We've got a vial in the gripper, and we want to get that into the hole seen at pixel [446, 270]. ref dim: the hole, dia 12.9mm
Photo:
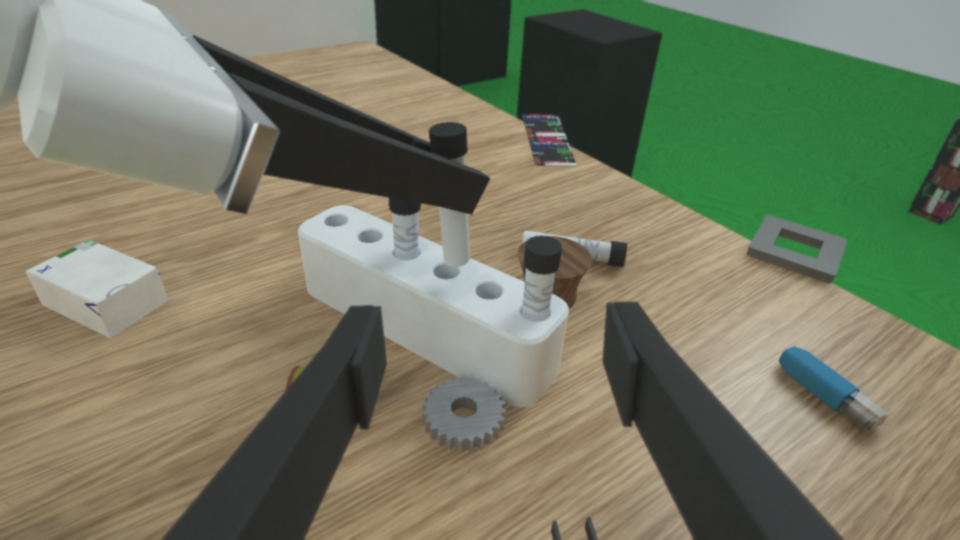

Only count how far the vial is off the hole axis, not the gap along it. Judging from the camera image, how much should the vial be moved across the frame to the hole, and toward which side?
5.0 mm toward the left
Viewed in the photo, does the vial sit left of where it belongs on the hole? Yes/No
No
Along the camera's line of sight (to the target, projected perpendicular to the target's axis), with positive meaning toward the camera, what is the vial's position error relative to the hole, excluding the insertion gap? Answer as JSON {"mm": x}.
{"mm": 8.5}
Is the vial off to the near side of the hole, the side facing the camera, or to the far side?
near
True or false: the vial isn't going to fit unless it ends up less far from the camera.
False
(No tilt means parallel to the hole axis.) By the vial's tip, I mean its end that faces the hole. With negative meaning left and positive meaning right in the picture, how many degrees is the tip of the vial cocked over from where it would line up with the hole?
5°
